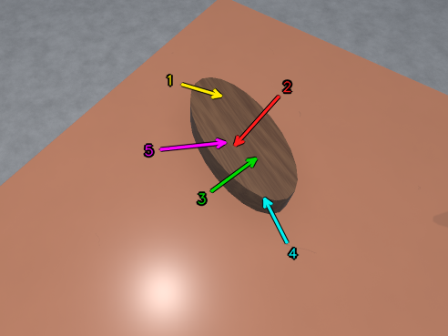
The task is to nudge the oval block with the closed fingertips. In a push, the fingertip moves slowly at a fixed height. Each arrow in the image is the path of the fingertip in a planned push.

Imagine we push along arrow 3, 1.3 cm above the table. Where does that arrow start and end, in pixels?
From [211, 190] to [255, 159]

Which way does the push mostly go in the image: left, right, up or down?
right

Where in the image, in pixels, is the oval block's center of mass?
[237, 140]

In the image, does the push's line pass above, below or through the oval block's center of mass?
Below it

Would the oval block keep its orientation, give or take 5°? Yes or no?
No
